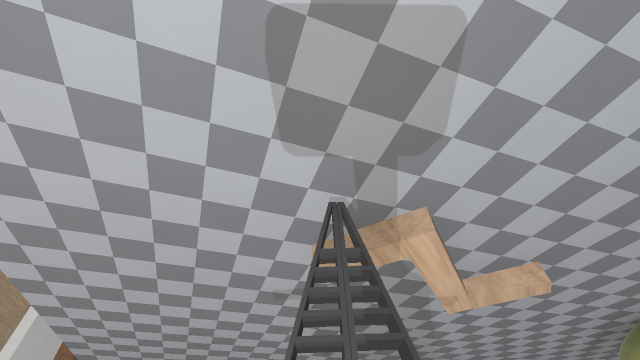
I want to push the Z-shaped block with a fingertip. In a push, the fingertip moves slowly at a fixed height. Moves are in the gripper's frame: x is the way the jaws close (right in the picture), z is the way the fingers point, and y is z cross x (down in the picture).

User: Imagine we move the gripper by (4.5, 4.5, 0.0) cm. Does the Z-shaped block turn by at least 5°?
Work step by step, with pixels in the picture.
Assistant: The push goes from (335, 206) to (409, 252).
In the picture, it goes mostly right.
The center of mass is at (439, 270).
The push's line passes through the center of mass.
Pushing right, through the center of mass, slides it with almost no turn.
Answer: No
